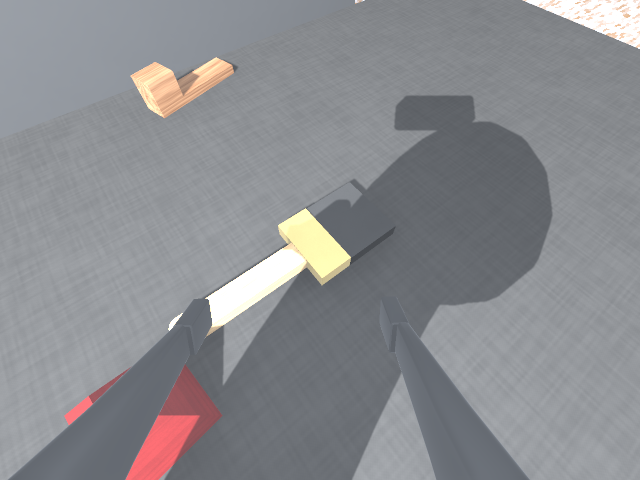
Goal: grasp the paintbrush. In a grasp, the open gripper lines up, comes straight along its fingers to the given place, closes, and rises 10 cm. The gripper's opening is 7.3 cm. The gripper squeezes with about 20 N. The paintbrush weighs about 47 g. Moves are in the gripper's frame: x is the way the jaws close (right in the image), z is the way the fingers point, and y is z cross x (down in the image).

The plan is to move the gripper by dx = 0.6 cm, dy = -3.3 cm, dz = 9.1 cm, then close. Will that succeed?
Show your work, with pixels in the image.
Open fingertips: (257, 194) and (364, 193)
Their height above the table: 4.2 cm
Way in: clear.
Between the pads: nothing. They close 3.2 cm to the side of it.
Answer: No

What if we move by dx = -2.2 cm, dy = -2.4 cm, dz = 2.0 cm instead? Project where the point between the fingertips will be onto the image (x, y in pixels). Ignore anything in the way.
(250, 243)

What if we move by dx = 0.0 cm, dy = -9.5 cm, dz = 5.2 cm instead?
(296, 85)

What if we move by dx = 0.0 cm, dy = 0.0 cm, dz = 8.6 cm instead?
(303, 242)

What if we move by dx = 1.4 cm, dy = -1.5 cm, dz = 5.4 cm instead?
(324, 237)
